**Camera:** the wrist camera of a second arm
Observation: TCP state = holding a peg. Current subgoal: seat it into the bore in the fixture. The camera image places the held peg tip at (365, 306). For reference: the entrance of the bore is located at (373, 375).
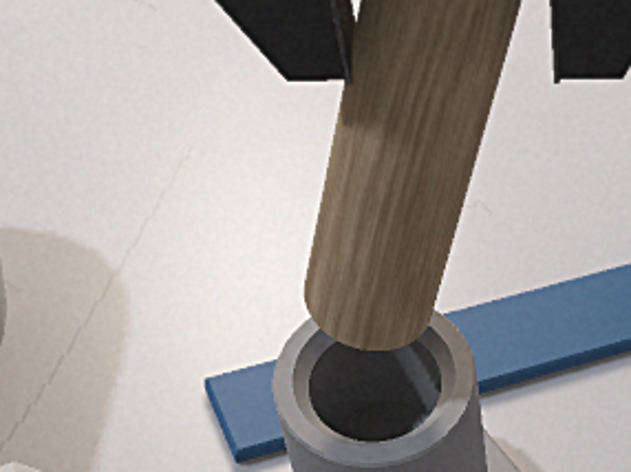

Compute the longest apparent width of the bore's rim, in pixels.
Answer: 134
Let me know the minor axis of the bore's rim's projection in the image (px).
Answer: 111
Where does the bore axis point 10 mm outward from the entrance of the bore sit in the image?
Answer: (364, 330)
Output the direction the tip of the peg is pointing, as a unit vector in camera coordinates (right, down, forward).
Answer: [-0.09, 0.76, 0.65]
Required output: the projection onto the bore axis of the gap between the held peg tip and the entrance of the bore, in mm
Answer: 9.4
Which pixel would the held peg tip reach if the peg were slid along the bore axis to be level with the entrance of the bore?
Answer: (373, 348)
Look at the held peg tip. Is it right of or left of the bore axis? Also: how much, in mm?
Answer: 0.7 mm right
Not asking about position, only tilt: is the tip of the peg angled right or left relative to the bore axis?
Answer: Left
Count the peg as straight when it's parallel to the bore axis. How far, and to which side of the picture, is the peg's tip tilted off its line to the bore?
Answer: 15° to the left
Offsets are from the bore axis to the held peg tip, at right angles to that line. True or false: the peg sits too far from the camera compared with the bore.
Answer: True
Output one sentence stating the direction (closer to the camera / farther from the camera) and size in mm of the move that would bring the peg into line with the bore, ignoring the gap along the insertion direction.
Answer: Move it 4.3 mm closer to the camera.
